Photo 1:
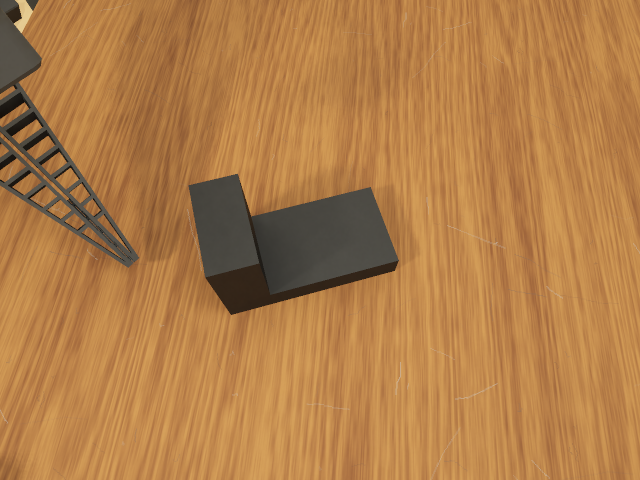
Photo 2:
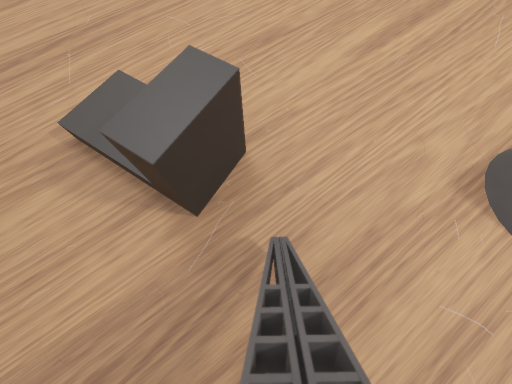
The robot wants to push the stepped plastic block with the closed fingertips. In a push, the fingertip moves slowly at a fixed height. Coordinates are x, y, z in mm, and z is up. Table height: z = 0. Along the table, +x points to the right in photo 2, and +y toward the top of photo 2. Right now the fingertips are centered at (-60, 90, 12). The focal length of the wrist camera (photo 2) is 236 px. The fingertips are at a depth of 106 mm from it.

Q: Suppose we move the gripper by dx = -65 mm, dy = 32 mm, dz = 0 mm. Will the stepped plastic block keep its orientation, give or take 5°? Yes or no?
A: No

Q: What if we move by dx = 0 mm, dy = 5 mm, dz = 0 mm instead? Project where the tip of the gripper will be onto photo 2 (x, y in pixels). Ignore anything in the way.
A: (278, 233)
